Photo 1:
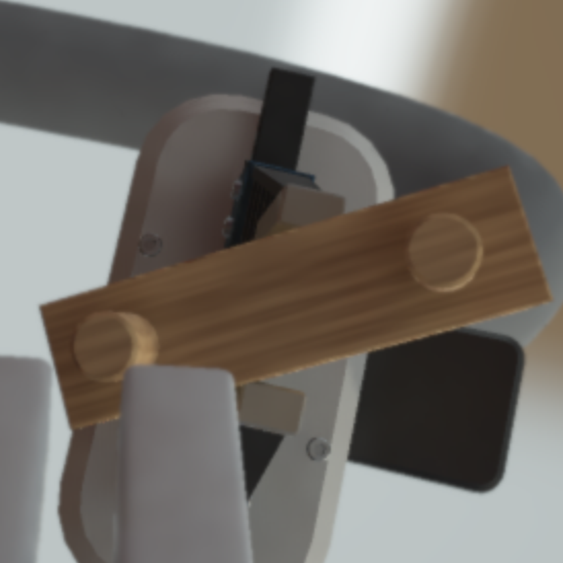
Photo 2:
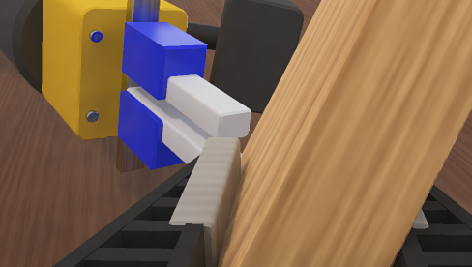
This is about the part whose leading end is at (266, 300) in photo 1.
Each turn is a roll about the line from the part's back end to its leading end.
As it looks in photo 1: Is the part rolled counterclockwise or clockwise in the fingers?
counterclockwise

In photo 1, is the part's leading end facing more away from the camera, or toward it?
toward

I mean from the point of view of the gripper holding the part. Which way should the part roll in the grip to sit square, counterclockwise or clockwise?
counterclockwise
